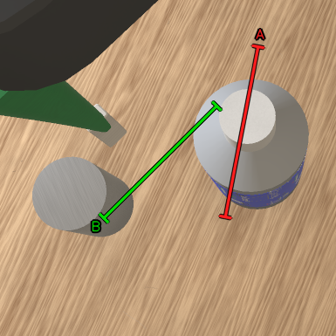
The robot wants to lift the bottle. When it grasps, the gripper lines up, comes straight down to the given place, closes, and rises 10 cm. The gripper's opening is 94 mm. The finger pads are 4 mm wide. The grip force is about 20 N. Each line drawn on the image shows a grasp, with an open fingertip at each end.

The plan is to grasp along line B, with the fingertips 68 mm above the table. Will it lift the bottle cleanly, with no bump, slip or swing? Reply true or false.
false
